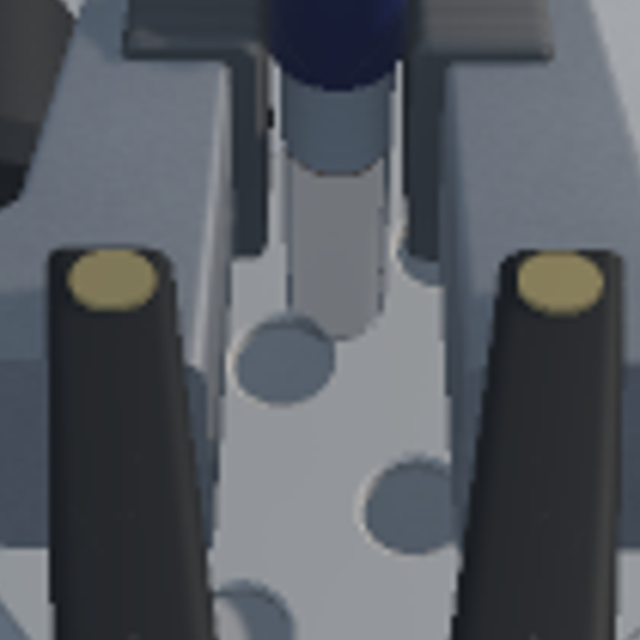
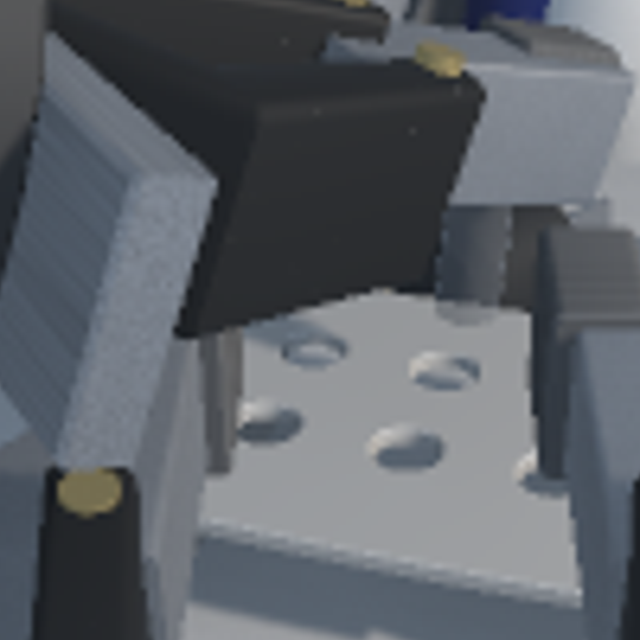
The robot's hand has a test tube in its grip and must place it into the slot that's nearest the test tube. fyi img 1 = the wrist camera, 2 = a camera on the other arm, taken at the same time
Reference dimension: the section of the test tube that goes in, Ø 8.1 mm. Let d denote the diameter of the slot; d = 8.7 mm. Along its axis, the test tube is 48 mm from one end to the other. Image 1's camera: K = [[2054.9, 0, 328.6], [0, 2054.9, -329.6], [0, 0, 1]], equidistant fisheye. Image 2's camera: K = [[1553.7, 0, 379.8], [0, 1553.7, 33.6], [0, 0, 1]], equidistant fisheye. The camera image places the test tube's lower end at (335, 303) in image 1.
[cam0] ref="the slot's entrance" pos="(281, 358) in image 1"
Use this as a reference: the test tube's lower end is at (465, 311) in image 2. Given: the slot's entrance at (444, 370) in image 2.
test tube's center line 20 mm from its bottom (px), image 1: (336, 162)
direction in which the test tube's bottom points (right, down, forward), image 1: [0.00, 0.76, 0.65]
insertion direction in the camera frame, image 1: [0.07, 0.73, 0.68]
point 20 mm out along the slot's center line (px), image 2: (448, 238)
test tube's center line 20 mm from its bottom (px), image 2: (484, 171)
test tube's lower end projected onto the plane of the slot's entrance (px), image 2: (462, 393)
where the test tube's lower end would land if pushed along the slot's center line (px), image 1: (345, 371)
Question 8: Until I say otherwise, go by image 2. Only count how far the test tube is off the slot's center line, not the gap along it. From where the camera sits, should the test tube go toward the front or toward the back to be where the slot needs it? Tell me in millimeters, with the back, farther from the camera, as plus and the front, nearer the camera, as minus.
+5.4 mm
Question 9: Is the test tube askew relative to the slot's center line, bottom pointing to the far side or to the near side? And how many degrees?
1 degree to the far side
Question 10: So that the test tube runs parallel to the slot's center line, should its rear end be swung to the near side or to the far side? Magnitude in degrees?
1 degree to the far side
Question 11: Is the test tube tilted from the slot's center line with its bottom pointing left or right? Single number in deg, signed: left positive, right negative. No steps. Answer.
5
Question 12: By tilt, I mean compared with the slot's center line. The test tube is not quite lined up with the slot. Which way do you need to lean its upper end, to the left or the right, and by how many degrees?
To the left, 5°
